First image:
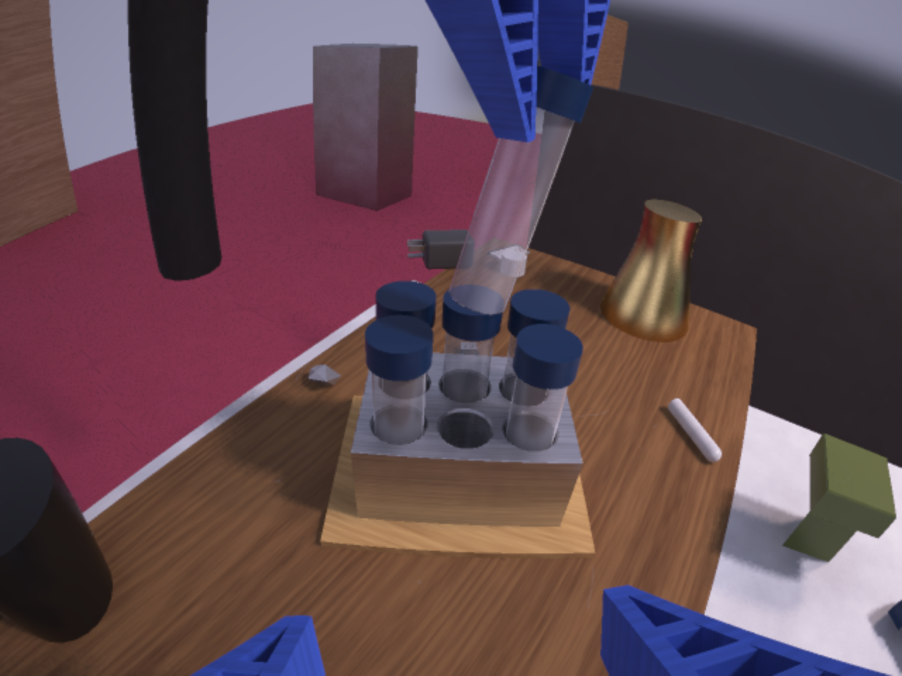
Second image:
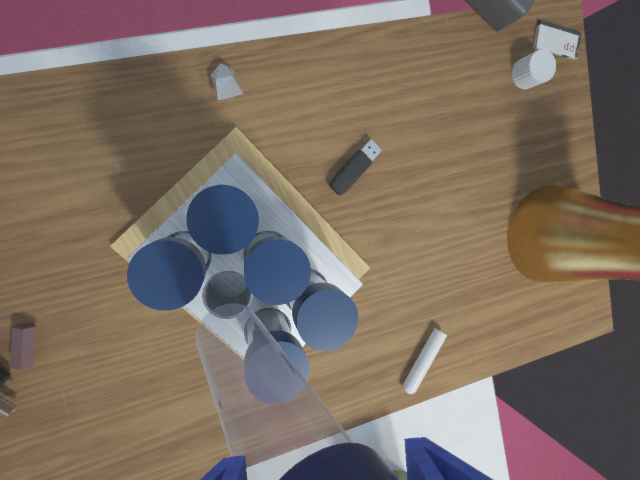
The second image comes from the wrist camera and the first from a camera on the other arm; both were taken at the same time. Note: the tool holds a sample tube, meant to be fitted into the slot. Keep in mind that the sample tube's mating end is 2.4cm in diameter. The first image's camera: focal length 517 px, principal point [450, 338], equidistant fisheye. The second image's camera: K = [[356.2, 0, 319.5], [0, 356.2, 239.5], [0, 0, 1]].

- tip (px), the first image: [476, 300]
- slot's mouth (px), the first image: [465, 427]
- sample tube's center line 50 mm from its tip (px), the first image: [517, 185]
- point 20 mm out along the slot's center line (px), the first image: [468, 396]
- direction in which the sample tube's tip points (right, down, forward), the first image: [-0.29, 0.84, 0.46]
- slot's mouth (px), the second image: [227, 295]
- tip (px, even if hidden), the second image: [228, 332]
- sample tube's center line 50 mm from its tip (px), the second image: [270, 413]
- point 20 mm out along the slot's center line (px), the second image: [226, 305]
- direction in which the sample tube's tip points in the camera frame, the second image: [-0.44, -0.19, 0.88]
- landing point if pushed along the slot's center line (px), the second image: [231, 289]
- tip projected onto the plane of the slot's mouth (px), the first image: [463, 422]
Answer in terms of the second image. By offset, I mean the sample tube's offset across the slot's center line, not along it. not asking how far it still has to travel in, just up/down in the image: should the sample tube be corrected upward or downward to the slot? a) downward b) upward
a
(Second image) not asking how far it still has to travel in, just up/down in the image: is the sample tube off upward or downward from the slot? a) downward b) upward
b
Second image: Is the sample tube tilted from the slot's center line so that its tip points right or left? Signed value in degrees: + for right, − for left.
-13
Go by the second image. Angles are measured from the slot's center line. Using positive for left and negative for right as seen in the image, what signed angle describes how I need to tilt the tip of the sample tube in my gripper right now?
-13°
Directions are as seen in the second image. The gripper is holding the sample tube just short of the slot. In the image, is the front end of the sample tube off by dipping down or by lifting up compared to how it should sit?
up
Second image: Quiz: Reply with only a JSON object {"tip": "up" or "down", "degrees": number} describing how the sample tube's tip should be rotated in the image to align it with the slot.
{"tip": "down", "degrees": 5}
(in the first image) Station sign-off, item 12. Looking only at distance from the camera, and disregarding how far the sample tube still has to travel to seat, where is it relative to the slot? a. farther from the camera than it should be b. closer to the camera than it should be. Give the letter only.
a
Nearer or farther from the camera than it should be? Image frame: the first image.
farther
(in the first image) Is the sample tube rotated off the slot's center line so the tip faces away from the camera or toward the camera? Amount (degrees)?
toward, 7°
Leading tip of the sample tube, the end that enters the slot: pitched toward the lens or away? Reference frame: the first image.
Toward the lens
